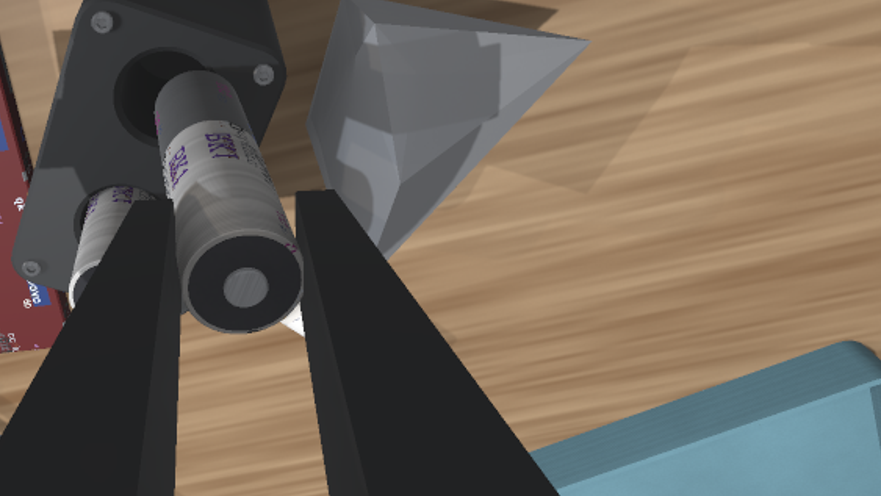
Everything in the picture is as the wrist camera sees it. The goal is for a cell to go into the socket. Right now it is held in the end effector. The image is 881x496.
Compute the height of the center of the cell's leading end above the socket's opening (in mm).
1 mm

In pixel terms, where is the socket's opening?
[168, 99]

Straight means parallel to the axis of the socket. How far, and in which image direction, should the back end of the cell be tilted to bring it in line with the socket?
6° to the left

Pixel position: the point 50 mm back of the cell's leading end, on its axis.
[230, 231]

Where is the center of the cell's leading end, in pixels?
[197, 110]

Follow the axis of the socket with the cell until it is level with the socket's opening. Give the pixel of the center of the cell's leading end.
[197, 108]

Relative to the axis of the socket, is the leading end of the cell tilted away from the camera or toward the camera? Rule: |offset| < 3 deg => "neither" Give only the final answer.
neither

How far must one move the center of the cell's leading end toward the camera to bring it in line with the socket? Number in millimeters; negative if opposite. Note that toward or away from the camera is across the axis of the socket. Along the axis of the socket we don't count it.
+2

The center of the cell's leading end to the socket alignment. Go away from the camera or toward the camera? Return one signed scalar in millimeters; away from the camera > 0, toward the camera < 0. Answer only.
-2

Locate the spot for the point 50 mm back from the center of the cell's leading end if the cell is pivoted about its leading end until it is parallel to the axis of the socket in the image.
[196, 234]

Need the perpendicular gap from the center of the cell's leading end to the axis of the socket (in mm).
7 mm
